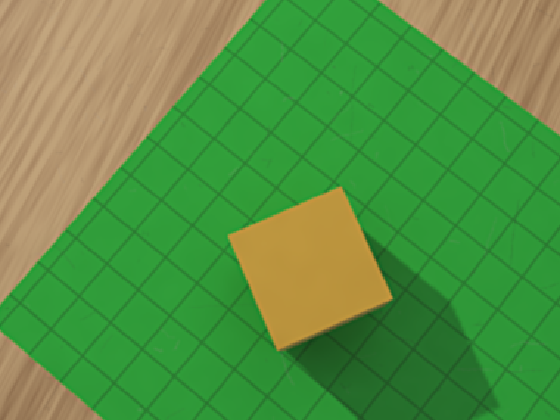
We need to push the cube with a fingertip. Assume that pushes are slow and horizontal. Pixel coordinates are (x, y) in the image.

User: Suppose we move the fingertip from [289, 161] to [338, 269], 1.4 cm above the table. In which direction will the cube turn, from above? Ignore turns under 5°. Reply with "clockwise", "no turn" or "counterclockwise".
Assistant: clockwise
